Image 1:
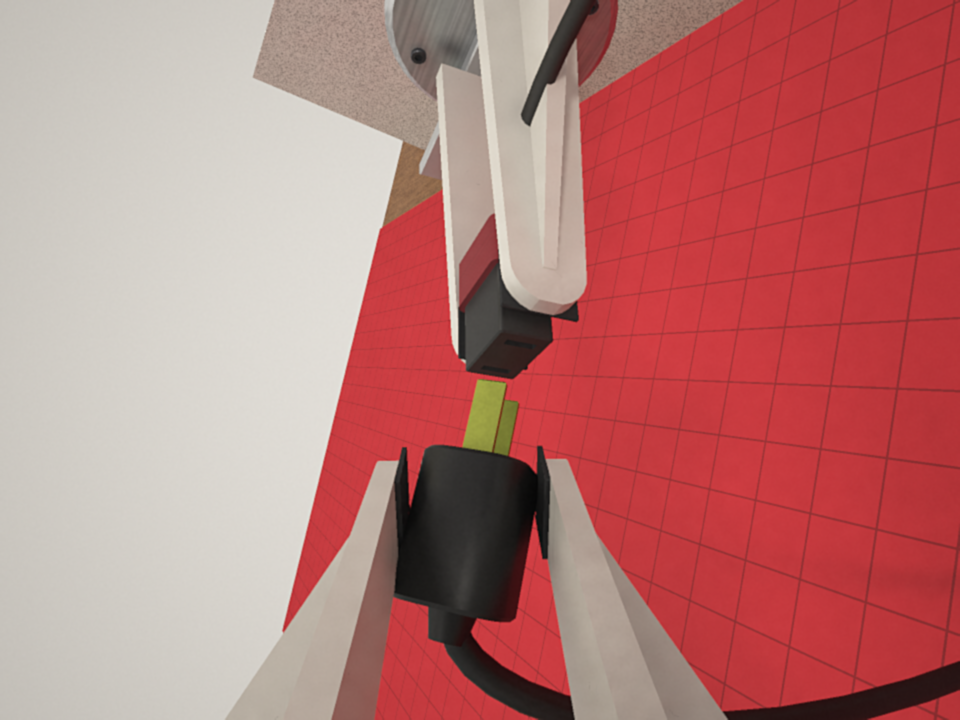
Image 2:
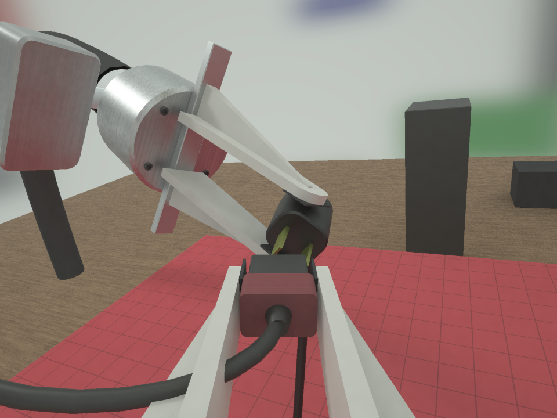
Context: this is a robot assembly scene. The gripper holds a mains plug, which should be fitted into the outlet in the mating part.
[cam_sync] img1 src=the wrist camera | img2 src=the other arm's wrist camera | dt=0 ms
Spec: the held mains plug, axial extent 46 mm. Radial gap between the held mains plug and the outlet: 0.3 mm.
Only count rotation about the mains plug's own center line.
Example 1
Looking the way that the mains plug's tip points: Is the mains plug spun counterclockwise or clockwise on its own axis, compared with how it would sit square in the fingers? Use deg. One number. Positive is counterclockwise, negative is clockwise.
16

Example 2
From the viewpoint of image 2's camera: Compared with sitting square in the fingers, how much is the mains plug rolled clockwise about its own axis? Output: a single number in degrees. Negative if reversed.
16

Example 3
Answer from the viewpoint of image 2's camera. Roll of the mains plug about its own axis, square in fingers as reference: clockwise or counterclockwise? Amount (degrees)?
clockwise, 16°
